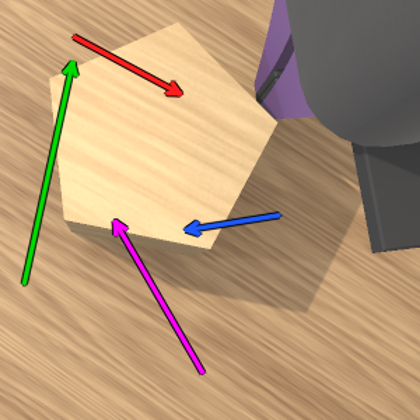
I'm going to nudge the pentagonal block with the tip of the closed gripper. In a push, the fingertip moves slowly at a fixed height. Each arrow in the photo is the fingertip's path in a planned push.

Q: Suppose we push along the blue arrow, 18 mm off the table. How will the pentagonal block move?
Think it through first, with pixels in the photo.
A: The push goes from [278, 215] to [186, 229].
In the photo, it goes mostly left.
The center of mass is at [151, 151].
The push's line passes below the center of mass.
Pushing left, below the center of mass, turns it clockwise.
Answer: It slides, and turns clockwise by about 25° (seen from above).
